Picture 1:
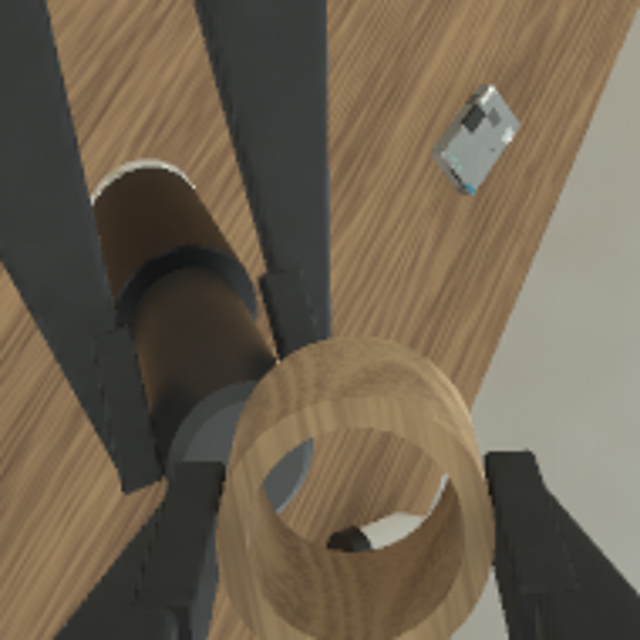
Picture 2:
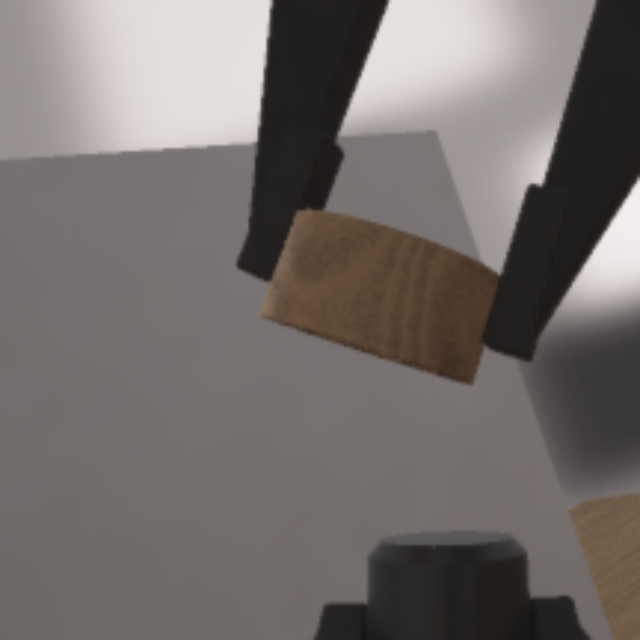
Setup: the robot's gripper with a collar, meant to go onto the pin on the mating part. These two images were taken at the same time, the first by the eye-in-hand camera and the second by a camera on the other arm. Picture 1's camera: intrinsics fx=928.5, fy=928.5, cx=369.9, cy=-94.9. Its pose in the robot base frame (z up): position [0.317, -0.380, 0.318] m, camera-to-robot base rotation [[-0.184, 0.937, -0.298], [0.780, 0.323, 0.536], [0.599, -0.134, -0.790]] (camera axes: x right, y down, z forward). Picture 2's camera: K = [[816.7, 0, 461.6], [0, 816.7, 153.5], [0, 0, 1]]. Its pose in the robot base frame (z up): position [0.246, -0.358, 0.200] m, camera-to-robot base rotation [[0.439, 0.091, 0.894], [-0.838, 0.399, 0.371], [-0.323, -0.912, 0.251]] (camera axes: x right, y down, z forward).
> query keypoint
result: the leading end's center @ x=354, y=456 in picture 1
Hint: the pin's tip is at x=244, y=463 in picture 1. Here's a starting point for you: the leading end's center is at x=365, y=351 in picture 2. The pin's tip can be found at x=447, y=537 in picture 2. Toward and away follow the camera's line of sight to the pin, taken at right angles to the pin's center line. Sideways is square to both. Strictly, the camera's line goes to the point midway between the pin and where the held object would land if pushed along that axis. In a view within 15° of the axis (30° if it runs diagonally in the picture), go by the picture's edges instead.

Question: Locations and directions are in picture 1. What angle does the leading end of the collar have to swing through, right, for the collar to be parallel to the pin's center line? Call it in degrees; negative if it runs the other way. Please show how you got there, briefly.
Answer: Leading end at x=354, y=456
10 mm back along its center line: x=355, y=505
If it were straight, that would be at x=381, y=500
The difference has a component of 25.8 px left
At about 8.58 px/mm, that's 25.8 / 8.58 = 3.0 mm
Its back end leans asin(3.0 / 10) = 17° that way, so its leading end points right
=> -17
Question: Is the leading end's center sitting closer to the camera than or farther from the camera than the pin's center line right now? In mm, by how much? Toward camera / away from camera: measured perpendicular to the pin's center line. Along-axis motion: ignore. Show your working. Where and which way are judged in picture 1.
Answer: Picture 1: leading end at x=354, y=456, pin at x=244, y=463
Picture 2: leading end at x=365, y=351, pin at x=447, y=537
Let g be the gap along the axis, d the offset away from picture 1's camera, and s the offset to the right in picture 1
s ≈ 13.8 mm
In picture 1 it looks 6.2 mm out along the axis: 0.54 g + 0.84 d - 0.06 s = 6.2
In picture 2 it looks 25.0 mm out along the axis: 1.0 g + 0.1 d - 0.02 s = 25.0
Solving: g = 26.1 mm, d = -8.4 mm
=> Closer, 8.4 mm
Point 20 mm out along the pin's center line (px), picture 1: x=277, y=544
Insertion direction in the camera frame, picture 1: [-0.35, 0.01, 0.94]
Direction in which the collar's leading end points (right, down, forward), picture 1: [-0.03, 0.00, 1.00]
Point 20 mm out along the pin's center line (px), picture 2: x=445, y=397
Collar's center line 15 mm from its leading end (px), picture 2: x=398, y=253
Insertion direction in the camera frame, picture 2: [0.02, 0.94, -0.33]
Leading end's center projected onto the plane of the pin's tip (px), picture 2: x=362, y=549
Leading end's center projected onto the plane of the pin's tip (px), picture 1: x=299, y=367
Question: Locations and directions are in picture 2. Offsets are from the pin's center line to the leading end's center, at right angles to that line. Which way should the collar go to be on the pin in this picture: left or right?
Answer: right
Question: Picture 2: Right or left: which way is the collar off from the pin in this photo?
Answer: It's off to the left.
